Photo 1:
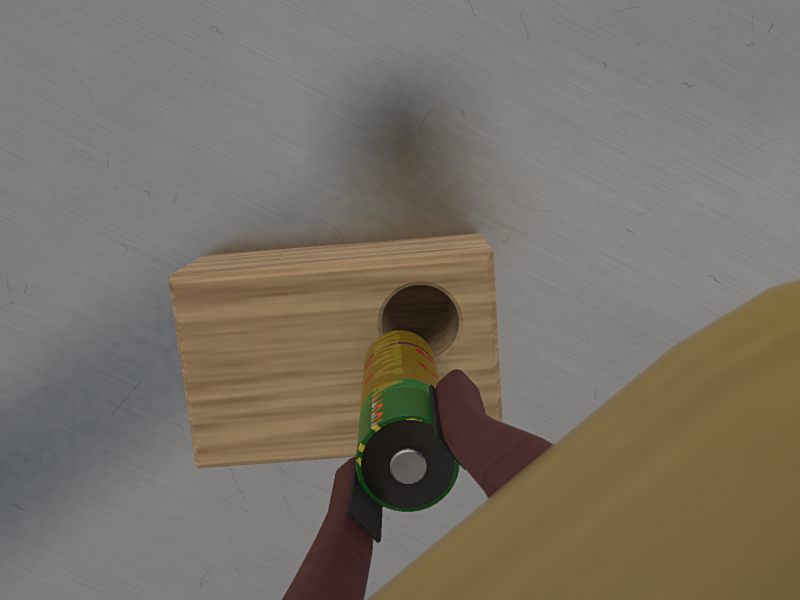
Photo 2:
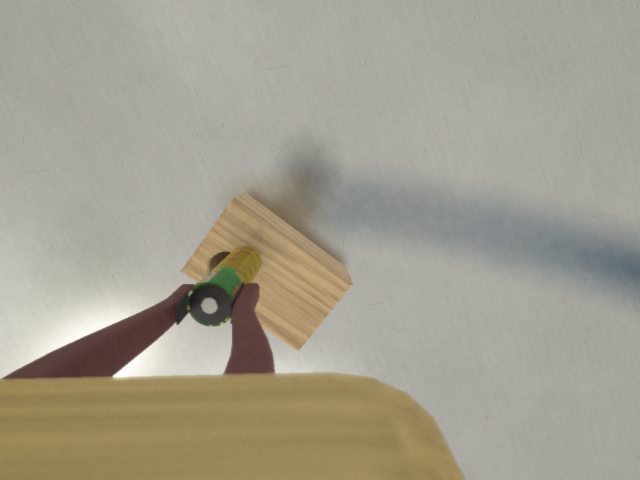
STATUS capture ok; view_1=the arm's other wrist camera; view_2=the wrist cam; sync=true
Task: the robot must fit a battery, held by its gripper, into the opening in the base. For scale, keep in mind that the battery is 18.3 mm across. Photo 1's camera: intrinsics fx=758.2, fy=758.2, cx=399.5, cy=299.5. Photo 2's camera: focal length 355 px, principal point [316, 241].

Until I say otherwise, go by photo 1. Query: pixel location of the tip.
[399, 364]
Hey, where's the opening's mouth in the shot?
[420, 323]
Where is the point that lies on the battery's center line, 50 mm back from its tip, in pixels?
[405, 433]
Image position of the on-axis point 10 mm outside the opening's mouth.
[421, 333]
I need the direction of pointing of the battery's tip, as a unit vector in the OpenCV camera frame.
[-0.02, -0.19, 0.98]
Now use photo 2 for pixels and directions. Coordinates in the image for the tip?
[245, 261]
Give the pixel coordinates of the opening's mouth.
[226, 269]
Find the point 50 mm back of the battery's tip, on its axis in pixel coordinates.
[221, 291]
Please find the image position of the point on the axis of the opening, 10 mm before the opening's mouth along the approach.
[221, 274]
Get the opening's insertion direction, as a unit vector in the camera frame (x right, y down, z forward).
[-0.02, -0.20, 0.98]
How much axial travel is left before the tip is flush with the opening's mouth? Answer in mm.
0 mm
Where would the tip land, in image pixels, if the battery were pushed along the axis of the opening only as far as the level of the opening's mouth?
[245, 261]
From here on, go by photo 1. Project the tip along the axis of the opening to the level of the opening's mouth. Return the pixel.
[399, 363]
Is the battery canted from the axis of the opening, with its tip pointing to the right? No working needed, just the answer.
No
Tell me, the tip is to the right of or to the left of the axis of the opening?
Left
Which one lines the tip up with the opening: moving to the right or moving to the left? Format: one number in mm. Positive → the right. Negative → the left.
+6
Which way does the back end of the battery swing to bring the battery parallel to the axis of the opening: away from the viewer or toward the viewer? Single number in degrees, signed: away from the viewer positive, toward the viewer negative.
+1
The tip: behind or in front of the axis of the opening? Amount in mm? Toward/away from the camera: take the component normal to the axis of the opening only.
Behind, 11 mm
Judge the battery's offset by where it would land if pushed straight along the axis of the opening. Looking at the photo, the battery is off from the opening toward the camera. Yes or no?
No
